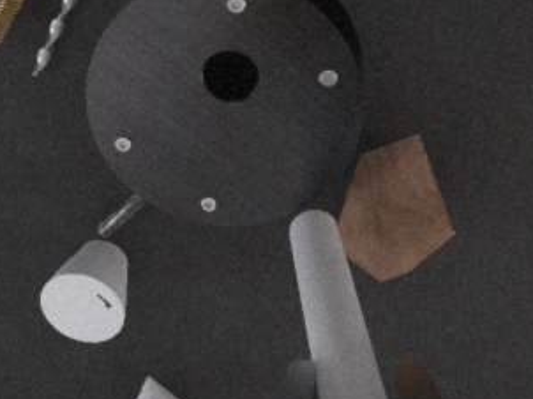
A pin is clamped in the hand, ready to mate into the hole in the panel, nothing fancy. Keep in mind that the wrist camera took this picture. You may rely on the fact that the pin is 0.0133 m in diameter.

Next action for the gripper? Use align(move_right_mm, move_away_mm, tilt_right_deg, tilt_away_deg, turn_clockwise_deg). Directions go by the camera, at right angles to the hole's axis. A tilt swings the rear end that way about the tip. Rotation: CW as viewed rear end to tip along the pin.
align(-29.7, -39.3, -8, 6, 0)
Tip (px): (313, 231)
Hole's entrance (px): (229, 77)
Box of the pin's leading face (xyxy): [289, 210, 336, 251]
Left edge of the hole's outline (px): (202, 73)
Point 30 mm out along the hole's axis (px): (208, 129)
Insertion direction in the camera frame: [0.00, -0.69, 0.72]
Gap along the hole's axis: 2 mm
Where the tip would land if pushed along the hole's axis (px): (313, 226)
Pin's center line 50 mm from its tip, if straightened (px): (302, 356)
